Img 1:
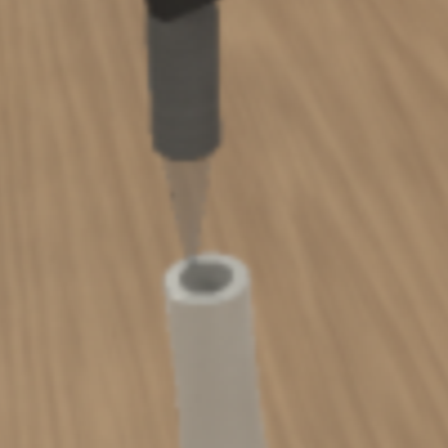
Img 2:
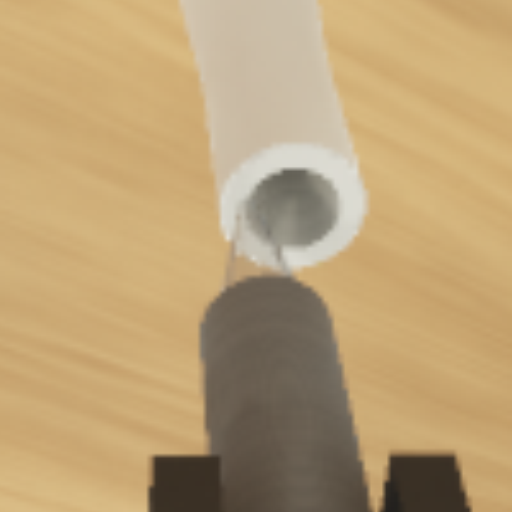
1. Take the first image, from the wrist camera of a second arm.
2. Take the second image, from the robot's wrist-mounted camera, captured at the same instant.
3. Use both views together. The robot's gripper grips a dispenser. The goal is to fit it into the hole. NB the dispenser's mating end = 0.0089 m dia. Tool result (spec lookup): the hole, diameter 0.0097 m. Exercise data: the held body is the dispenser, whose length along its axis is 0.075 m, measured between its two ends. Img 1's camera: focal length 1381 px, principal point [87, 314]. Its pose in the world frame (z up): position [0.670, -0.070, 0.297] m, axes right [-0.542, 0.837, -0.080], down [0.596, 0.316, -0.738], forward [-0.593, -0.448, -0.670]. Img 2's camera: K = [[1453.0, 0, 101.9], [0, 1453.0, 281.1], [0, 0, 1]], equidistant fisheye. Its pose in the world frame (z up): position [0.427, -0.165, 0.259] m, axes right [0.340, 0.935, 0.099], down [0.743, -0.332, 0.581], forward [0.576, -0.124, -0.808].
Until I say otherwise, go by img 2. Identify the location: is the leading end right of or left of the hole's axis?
left
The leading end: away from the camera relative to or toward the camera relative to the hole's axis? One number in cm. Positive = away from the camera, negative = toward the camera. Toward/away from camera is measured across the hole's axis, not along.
-0.15
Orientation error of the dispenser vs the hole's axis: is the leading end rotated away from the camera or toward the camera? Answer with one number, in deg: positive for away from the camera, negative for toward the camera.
5
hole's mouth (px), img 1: [206, 277]
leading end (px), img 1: [190, 264]
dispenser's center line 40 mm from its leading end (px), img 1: [183, 51]
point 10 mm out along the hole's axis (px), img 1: [201, 230]
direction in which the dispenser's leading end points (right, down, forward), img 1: [0.07, 0.83, 0.55]
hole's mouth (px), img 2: [293, 209]
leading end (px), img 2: [247, 206]
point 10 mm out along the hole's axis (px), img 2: [304, 266]
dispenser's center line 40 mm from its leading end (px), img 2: [282, 445]
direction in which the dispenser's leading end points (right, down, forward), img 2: [0.02, -0.50, 0.86]
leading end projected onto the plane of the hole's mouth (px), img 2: [246, 205]
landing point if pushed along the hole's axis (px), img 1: [190, 265]
